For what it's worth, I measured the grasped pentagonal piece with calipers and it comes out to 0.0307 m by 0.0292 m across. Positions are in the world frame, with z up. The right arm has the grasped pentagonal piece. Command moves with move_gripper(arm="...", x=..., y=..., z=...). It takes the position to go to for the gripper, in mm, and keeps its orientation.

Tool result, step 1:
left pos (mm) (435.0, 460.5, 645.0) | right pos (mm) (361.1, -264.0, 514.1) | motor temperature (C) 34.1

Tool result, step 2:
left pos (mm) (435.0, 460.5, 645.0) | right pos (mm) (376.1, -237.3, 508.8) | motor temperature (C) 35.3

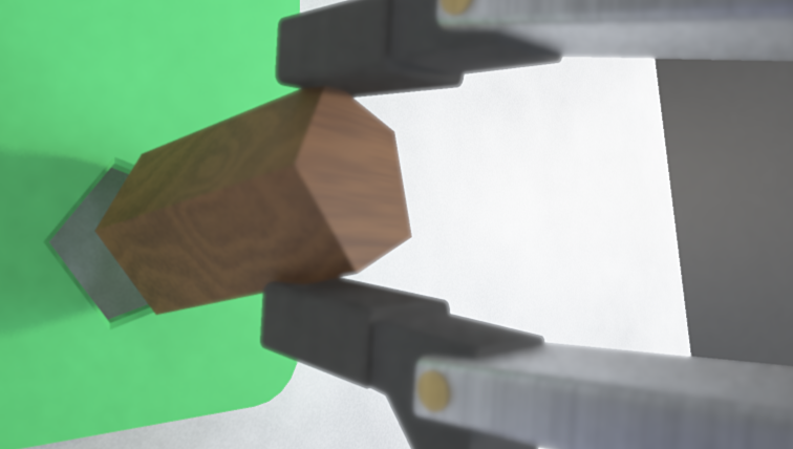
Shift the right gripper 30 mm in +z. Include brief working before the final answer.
Now at (376.1, -237.3, 508.8)
Move by (0.0, 0.0, 30.0)
x: 376.1 + 0.0 = 376.1
y: -237.3 + 0.0 = -237.3
z: 508.8 + 30.0 = 538.8
Answer: move_gripper(arm="right", x=376.1, y=-237.3, z=538.8)
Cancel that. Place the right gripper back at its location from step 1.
move_gripper(arm="right", x=361.1, y=-264.0, z=514.1)
